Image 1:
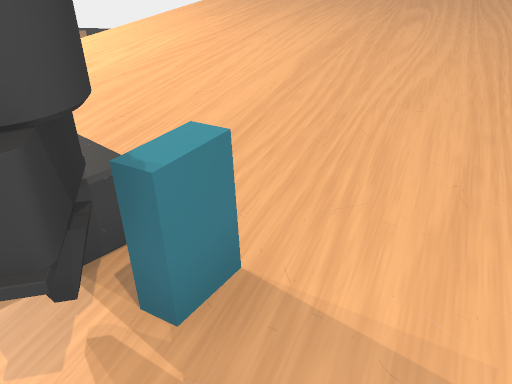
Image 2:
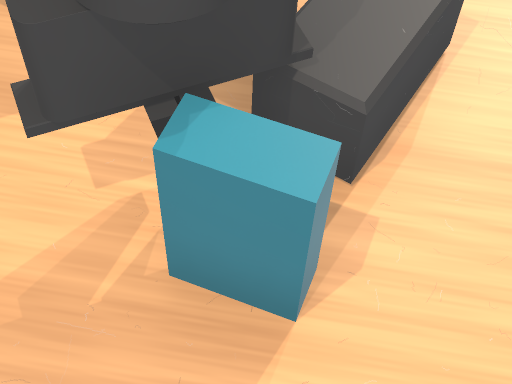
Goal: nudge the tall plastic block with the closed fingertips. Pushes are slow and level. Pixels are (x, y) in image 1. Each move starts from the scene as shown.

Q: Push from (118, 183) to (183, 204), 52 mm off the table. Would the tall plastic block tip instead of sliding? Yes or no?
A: Yes

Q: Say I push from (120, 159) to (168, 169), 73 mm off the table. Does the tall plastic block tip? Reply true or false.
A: true
